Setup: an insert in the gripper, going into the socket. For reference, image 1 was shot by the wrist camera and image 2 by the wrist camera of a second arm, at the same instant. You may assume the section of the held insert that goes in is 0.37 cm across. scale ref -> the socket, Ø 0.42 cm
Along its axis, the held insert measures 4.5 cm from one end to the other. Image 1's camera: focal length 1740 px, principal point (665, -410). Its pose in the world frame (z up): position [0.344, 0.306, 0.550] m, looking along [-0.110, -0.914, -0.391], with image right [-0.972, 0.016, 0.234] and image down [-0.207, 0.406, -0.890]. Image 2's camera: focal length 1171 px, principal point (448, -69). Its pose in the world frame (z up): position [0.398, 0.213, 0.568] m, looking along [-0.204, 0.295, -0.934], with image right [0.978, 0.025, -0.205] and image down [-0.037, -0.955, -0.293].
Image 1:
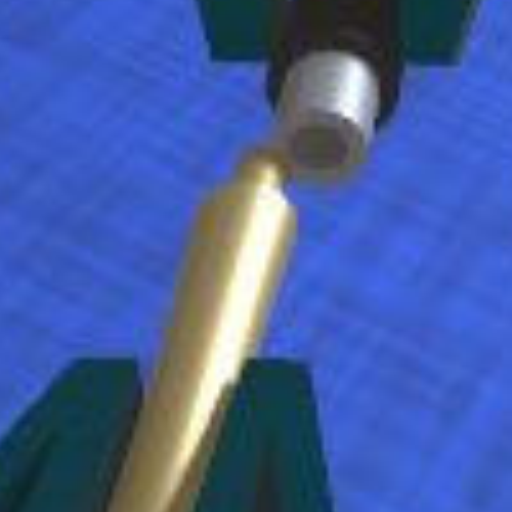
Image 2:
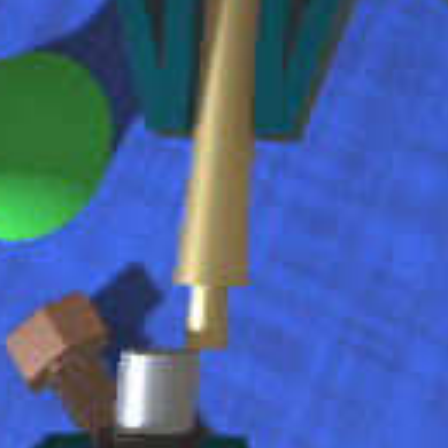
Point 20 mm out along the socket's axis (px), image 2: (175, 137)
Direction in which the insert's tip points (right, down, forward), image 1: [-0.01, -0.40, 0.92]
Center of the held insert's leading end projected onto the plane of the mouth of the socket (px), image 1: (264, 161)
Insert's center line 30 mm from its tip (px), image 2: (231, 40)
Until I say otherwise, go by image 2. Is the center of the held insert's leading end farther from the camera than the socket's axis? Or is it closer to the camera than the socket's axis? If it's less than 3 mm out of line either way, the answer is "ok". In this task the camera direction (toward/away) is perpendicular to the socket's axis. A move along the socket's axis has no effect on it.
ok
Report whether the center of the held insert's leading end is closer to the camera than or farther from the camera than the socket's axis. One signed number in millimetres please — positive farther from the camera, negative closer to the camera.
0.3
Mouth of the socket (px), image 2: (159, 351)
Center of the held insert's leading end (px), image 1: (263, 163)
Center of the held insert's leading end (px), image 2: (203, 349)
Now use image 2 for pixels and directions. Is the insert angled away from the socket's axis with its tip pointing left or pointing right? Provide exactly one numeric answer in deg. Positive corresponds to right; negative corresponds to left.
-1
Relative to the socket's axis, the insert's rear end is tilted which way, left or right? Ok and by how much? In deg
Right, 1 degree
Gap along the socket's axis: 0.2 mm
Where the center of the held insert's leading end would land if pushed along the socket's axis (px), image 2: (203, 350)
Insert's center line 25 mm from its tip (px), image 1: (177, 459)
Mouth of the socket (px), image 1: (317, 149)
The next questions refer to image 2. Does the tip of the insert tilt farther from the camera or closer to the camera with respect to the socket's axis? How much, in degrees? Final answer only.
Closer, 2 degrees
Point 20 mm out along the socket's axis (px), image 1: (266, 365)
